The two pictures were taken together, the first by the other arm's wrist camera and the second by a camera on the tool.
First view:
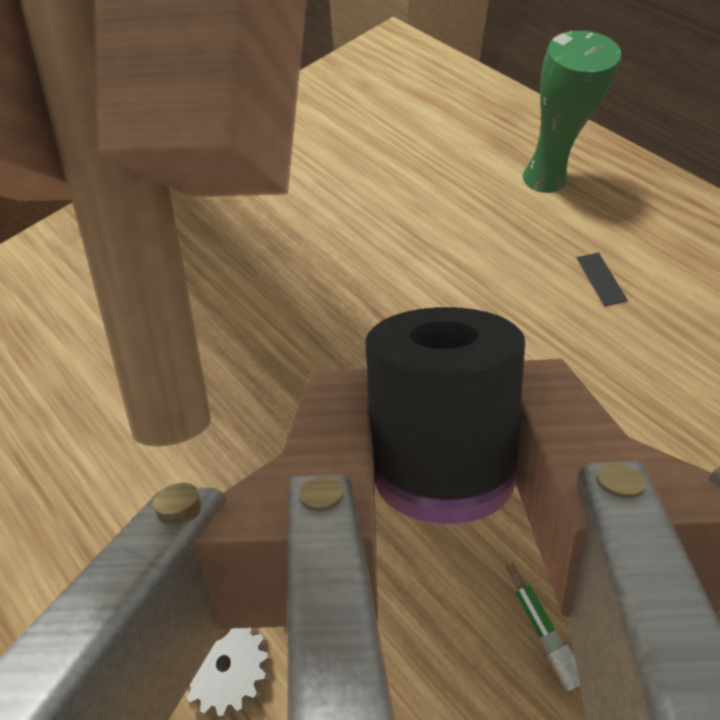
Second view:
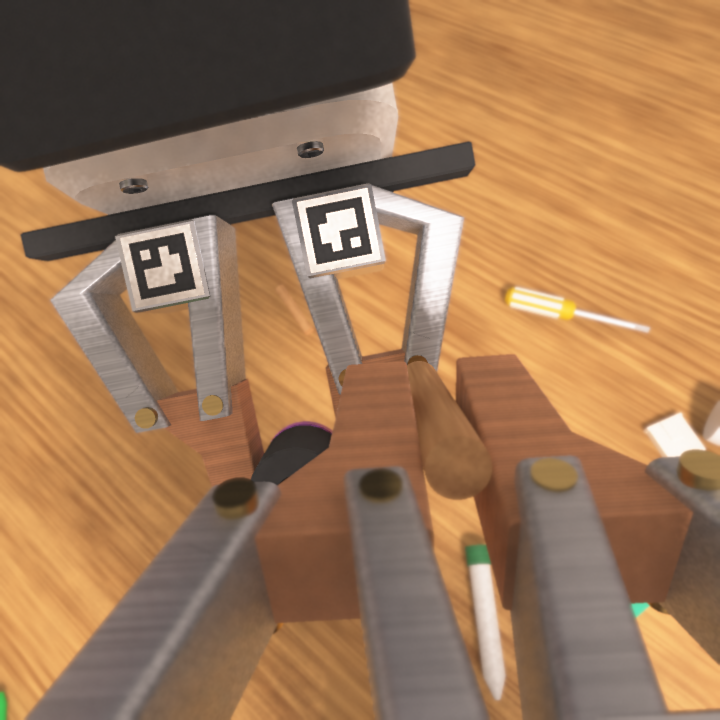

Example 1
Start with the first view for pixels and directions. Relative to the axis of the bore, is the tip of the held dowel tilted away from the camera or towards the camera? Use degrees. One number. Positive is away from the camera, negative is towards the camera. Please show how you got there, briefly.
If it were straight, the held dowel would be seen about 60° from end-on
It's seen about 61° from end-on
Its tail end leans 61 - 60 = 1° away from the camera, so its tip points towards the camera
Final answer: -1

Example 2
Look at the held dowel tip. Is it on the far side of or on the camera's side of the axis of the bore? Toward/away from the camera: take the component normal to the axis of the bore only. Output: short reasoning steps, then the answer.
The first view: tip at [172, 424], bore at [443, 334]
The second view: tip at [419, 379], bore at [296, 495]
Let g be the gap along the axis, d the offset away from the first view's camera, and s the offset to the right in the first view
s ≈ -31.2 mm
In the first view it looks -8.8 mm out along the axis: 0.91 g + 0.4 d + 0.1 s = -8.8
In the second view it looks -28.0 mm out along the axis: 0.38 g + 0.76 d + 0.52 s = -28.0
Solving: g = 0.7 mm, d = -15.9 mm
Final answer: Camera's side

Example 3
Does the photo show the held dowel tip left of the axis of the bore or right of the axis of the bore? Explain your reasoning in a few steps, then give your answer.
Tip at [172, 424], bore at [443, 334]
Gap along the axis ≈ 0.5 mm
Pushed straight in, it lands at [173, 429]
Its miss has a component of 274.5 px left
Scale that way ≈ 8.81 px/mm
Offset = 274.5 / 8.81 = 31.2 mm
Final answer: Left

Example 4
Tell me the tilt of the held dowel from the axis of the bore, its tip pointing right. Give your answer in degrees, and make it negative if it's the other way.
-1
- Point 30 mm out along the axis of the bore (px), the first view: [444, 71]
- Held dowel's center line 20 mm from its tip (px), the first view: [127, 220]
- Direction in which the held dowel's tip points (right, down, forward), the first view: [0.04, 0.91, 0.42]
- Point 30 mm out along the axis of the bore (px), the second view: [274, 569]
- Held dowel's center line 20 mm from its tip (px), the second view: [429, 403]
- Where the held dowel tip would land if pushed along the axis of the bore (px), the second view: [418, 379]

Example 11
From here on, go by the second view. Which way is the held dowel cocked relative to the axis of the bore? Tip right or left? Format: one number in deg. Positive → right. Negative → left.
+1

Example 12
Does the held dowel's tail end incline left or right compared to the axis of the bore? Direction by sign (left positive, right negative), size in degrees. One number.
+1
